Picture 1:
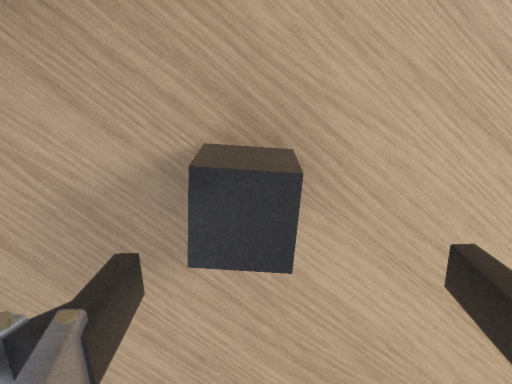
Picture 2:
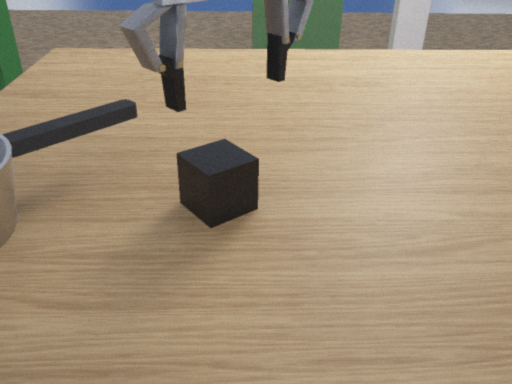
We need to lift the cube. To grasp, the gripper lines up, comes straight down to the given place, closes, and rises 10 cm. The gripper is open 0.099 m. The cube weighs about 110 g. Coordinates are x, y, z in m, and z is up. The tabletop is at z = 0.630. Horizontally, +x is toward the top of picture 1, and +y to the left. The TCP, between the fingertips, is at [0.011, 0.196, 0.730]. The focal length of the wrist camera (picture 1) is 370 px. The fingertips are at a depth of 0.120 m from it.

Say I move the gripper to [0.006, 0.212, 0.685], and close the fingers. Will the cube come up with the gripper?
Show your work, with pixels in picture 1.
Open fingertips: [137, 229] and [359, 223]
Their height above the table: 0.055 m
Way in: clear.
Between the pads: nothing. They close 0.004 m short of it.
Answer: No
